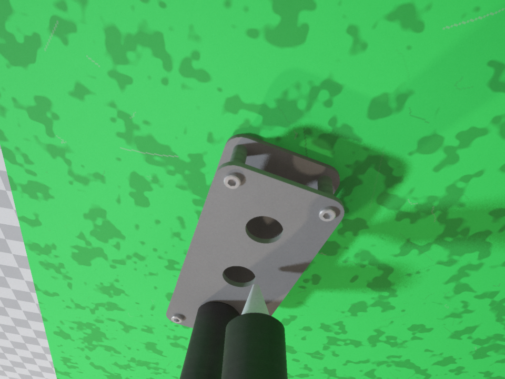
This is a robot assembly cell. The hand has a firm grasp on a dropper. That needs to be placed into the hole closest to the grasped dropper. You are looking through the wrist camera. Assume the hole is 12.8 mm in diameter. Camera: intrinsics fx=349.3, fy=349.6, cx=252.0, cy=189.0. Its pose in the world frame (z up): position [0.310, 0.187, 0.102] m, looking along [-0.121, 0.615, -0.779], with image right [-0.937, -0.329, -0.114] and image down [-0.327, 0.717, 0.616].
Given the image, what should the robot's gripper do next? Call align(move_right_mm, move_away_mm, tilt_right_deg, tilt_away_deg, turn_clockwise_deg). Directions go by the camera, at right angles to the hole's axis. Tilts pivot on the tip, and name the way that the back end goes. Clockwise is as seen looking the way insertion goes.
align(-6.7, 6.1, -5, 3, 0)

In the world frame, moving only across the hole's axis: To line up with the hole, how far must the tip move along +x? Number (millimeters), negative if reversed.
5.1

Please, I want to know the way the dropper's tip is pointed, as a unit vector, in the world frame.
[0.08, 0.07, -0.99]

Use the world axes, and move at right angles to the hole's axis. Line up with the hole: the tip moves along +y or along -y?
+y

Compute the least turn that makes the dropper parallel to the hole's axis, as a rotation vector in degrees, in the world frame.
[-4, 4, 0]

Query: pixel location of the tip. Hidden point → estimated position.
[255, 286]

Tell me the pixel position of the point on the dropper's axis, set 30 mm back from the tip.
[254, 371]

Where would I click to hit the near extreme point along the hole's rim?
[240, 266]

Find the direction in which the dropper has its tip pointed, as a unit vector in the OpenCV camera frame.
[0.02, -0.59, 0.81]

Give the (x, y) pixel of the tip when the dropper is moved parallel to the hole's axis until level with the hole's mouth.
[257, 269]

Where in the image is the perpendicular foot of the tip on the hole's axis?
[236, 293]

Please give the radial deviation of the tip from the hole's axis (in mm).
9.0 mm
